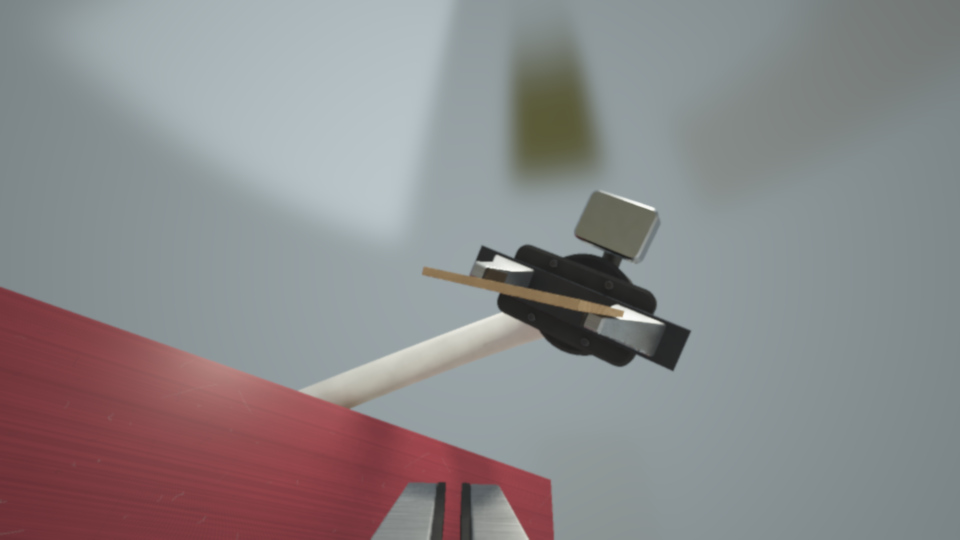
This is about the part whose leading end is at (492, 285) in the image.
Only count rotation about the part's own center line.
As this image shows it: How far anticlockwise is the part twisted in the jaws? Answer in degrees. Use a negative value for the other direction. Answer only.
11.0
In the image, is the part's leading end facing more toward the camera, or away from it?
toward
